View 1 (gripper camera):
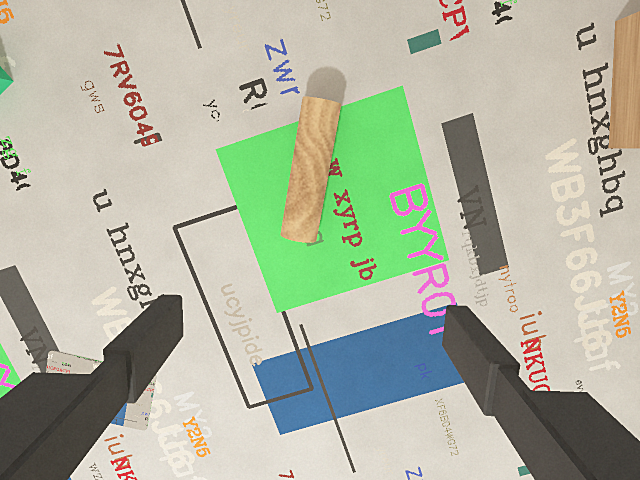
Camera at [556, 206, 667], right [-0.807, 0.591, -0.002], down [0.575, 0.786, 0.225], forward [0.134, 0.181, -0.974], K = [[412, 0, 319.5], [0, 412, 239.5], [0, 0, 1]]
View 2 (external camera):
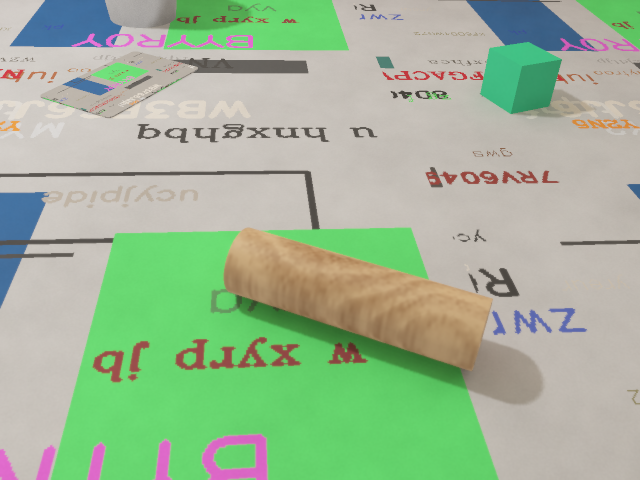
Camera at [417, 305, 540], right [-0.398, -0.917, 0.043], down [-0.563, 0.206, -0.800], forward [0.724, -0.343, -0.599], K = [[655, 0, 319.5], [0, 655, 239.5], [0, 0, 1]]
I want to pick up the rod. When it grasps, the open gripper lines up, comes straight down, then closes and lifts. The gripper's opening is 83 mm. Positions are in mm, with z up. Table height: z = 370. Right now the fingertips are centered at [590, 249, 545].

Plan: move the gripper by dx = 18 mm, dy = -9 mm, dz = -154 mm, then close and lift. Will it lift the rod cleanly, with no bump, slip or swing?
No.

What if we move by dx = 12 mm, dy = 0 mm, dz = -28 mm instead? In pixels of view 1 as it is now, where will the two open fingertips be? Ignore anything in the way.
[182, 304] and [395, 312]

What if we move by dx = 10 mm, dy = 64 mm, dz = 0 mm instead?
[280, 470] and [516, 478]

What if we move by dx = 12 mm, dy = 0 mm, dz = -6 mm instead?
[163, 327] and [409, 336]

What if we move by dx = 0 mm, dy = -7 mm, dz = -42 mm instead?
[206, 262] and [405, 270]

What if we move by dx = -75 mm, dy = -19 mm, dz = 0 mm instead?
[339, 122] and [628, 134]

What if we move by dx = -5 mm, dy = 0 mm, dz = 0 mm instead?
[195, 307] and [457, 316]
